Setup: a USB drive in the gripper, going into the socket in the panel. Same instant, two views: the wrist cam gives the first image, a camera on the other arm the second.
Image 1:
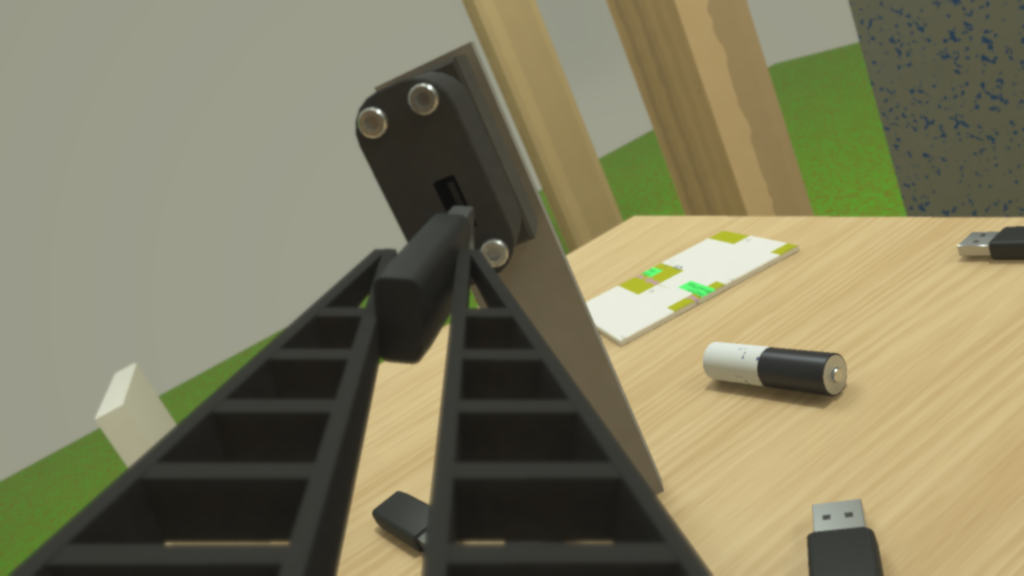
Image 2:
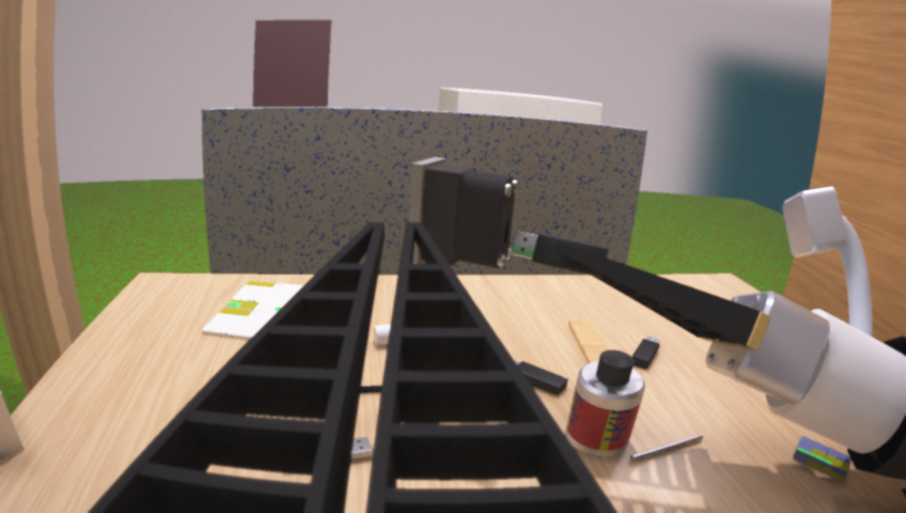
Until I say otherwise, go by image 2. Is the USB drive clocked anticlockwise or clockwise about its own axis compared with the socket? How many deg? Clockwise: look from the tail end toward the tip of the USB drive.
25 deg clockwise
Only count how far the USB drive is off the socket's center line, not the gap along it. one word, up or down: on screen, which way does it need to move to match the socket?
up
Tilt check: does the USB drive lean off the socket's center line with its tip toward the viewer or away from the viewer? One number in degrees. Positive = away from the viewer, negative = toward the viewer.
4
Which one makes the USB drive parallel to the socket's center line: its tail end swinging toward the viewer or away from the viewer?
Away
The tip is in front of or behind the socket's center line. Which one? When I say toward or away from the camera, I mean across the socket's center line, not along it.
Behind
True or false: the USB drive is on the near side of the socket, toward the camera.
False
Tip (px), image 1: (463, 232)
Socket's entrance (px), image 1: (455, 204)
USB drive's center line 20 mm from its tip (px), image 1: (441, 262)
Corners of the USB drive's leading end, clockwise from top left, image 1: (453, 205), (473, 206), (474, 259), (454, 258)
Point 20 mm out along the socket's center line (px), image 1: (438, 227)
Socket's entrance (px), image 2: (506, 231)
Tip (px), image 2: (514, 242)
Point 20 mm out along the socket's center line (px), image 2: (544, 237)
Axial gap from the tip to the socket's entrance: 4.8 mm
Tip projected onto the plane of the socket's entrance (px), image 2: (505, 241)
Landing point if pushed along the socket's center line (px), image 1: (467, 227)
